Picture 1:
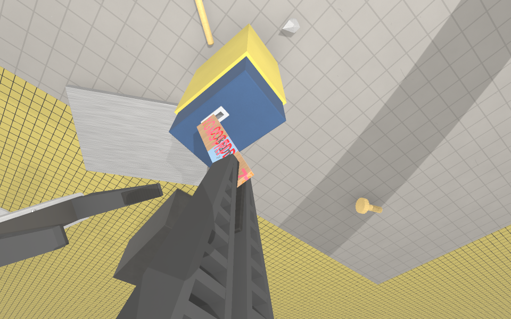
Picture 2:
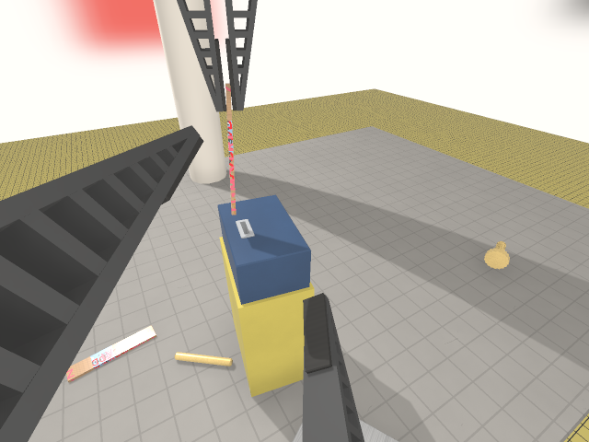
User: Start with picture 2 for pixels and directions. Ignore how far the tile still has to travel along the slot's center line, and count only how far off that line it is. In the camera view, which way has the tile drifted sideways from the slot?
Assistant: To the left

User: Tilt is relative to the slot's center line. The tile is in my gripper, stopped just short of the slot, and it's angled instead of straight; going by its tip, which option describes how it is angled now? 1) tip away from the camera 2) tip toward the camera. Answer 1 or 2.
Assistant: 2

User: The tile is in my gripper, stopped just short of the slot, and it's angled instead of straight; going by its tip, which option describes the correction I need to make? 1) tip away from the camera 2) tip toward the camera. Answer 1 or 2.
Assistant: 1

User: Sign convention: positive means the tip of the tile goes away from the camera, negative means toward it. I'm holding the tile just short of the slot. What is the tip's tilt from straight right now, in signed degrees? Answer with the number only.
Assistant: -20

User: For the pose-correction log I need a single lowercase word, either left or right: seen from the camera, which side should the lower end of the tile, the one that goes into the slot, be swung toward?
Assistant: right
